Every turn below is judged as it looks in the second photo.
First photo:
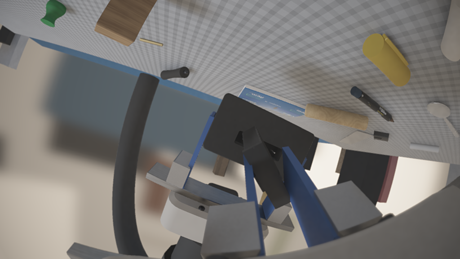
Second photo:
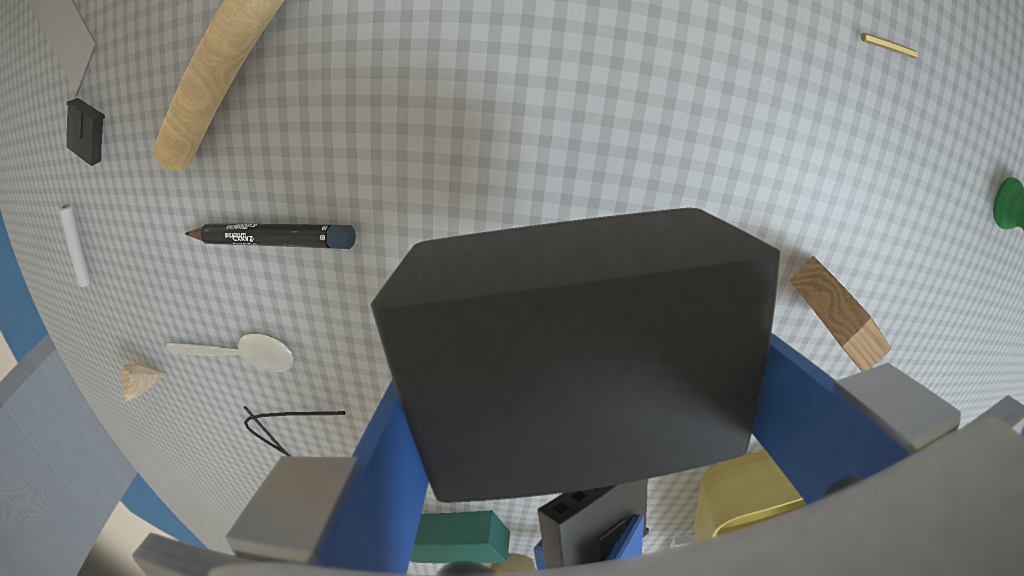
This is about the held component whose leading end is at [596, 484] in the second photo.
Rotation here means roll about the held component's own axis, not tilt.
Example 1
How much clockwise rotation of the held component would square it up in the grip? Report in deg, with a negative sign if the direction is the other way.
-20.0
